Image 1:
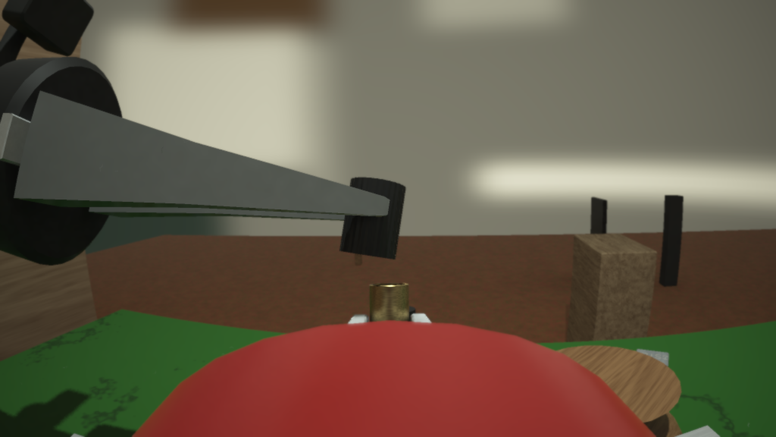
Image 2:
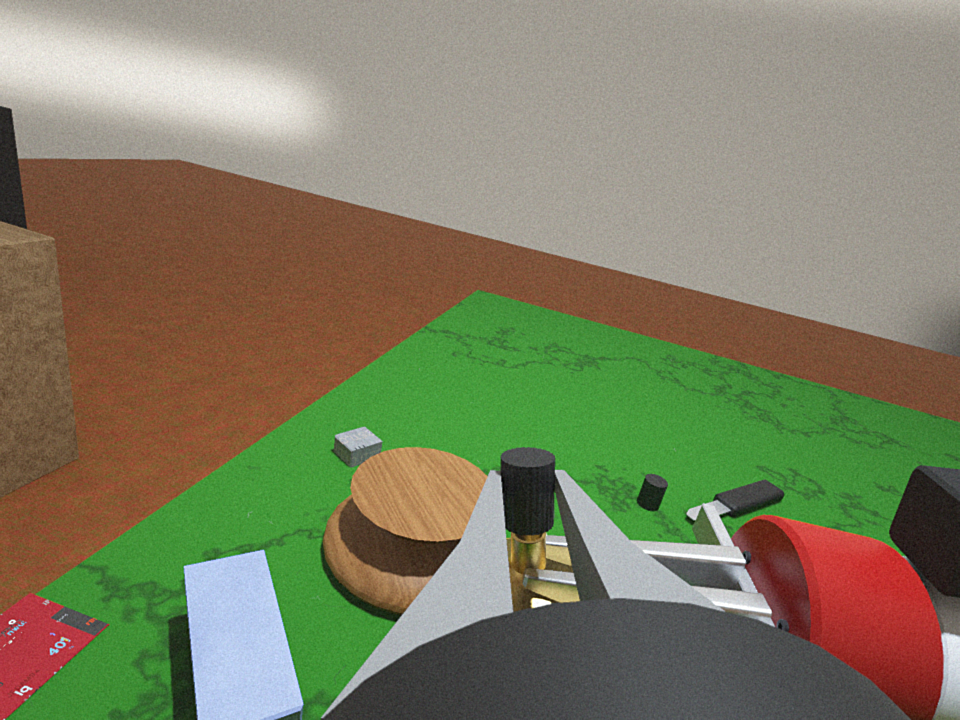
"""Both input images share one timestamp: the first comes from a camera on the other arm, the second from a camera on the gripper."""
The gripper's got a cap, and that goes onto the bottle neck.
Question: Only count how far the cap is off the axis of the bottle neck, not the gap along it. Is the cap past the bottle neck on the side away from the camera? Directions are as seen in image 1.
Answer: Yes
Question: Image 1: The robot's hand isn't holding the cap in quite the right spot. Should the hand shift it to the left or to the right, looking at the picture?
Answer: It should shift it to the right.
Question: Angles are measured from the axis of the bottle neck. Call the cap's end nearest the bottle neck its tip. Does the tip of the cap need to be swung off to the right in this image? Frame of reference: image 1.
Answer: Yes.
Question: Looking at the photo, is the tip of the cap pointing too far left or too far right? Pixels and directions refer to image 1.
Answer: It's pointing too far left.
